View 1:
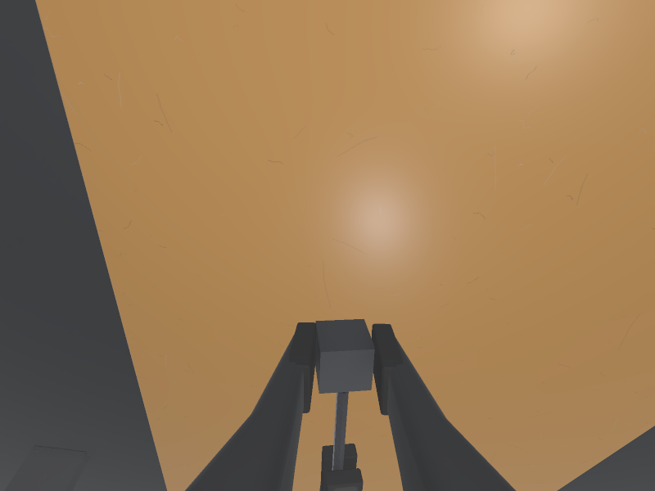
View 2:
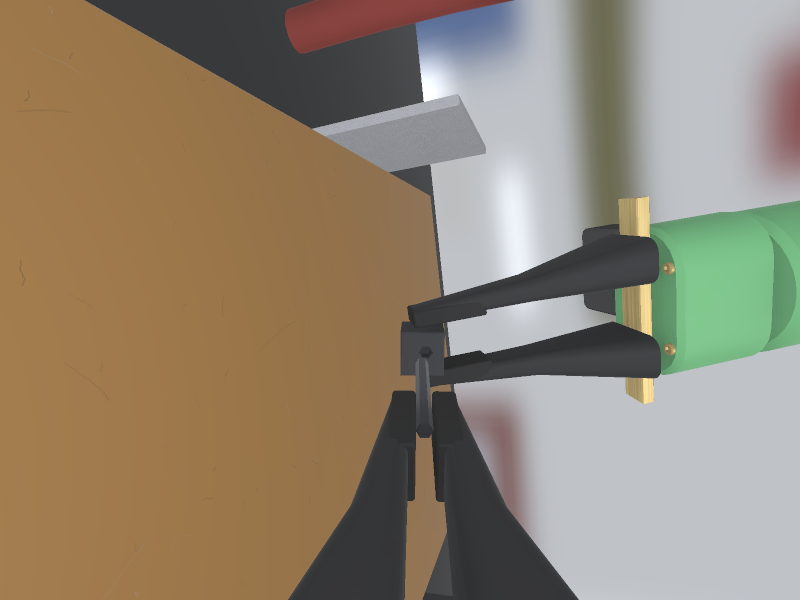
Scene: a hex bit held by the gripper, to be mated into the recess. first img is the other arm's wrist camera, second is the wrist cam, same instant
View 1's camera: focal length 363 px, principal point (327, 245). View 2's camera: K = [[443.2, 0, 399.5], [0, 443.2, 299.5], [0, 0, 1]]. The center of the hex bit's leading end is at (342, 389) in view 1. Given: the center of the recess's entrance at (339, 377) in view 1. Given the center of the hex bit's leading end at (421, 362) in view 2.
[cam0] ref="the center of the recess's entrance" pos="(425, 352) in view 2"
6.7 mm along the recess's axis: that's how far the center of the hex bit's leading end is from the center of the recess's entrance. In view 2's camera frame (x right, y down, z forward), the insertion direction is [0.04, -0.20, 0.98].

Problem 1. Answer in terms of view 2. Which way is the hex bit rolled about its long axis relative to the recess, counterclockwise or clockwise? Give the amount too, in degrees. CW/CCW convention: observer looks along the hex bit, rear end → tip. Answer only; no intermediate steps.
0°
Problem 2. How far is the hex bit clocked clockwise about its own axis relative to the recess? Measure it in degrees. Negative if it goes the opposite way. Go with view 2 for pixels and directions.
0
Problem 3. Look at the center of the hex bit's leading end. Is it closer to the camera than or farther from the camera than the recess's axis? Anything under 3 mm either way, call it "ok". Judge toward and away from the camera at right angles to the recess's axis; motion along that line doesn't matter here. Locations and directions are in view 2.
ok
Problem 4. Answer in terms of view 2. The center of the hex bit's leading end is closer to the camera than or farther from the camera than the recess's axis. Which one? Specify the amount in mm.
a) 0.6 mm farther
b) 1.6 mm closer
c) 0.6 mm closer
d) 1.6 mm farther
d
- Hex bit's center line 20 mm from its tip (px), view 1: (340, 430)
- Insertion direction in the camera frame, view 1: [0.03, -0.92, -0.38]
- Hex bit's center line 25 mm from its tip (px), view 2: (422, 389)
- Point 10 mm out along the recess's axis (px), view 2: (426, 361)
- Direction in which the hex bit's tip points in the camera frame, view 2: [0.04, -0.20, 0.98]
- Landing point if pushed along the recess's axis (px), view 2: (421, 356)
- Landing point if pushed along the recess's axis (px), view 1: (343, 374)
